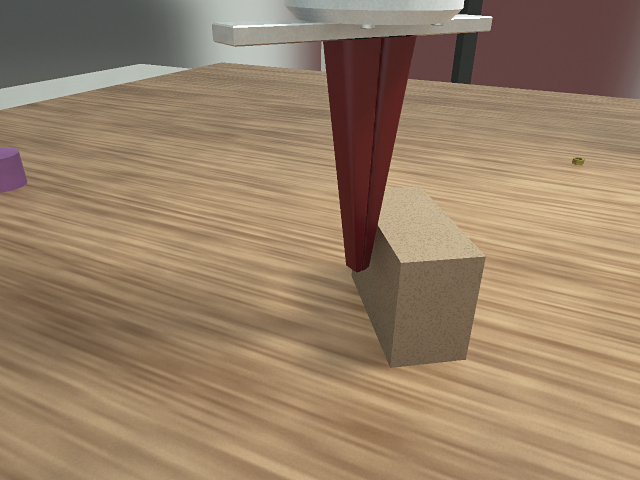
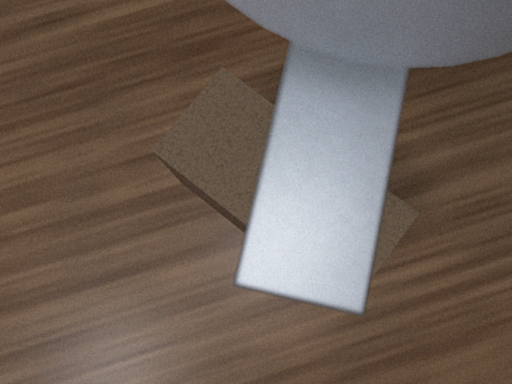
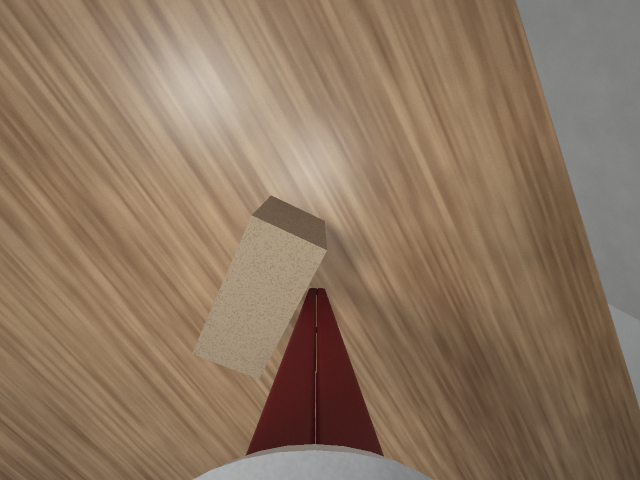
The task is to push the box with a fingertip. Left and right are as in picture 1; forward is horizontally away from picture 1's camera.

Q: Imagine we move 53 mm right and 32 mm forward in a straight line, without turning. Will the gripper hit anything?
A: Yes
